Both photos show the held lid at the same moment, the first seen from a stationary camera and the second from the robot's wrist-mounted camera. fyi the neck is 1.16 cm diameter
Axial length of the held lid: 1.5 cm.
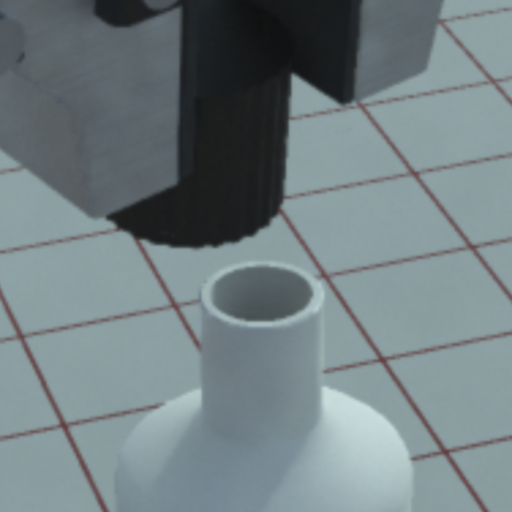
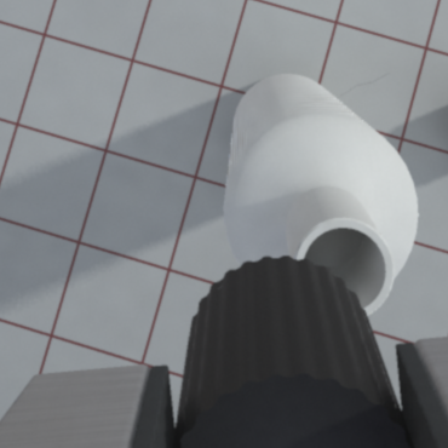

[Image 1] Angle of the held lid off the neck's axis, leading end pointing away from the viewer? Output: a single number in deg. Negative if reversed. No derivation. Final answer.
4
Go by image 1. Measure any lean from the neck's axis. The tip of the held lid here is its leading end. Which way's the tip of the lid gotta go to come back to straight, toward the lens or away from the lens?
Toward
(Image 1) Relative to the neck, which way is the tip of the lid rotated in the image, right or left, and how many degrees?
Left, 3 degrees
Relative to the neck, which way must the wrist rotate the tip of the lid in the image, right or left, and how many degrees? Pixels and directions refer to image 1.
Right, 3 degrees
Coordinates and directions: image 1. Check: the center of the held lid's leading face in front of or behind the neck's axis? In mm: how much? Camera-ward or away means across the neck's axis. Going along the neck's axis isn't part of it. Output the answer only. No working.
5 mm in front
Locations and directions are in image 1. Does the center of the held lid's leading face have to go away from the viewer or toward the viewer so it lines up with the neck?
Away
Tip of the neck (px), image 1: (261, 293)
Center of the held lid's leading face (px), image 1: (189, 192)
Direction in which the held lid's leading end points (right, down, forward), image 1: [-0.02, 0.73, 0.69]
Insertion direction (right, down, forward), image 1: [0.03, 0.78, 0.63]
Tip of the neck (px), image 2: (344, 270)
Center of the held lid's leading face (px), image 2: (280, 345)
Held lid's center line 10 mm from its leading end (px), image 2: (289, 435)
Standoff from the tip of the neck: 14 mm
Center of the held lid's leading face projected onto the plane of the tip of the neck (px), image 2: (272, 277)
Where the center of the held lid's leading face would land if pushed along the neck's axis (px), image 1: (193, 326)
